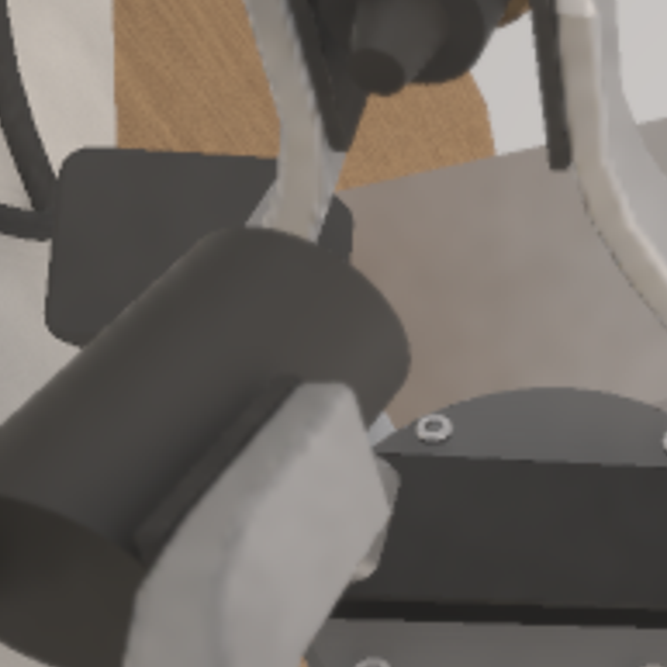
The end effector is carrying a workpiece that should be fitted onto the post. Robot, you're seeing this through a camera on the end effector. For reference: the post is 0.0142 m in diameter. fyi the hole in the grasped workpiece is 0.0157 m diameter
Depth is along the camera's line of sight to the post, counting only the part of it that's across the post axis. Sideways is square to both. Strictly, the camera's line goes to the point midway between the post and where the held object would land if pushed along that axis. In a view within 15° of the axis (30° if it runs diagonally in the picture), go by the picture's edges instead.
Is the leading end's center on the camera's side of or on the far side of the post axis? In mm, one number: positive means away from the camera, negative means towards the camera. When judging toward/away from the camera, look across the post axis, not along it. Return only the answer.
16
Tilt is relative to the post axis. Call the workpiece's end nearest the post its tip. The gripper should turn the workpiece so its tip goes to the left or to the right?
So the tip goes to the left.
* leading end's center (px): (300, 319)
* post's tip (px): (376, 72)
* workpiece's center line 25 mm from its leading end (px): (97, 543)
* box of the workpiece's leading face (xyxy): [186, 223, 412, 406]
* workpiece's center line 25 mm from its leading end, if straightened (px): (189, 565)
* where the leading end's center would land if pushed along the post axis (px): (343, 224)
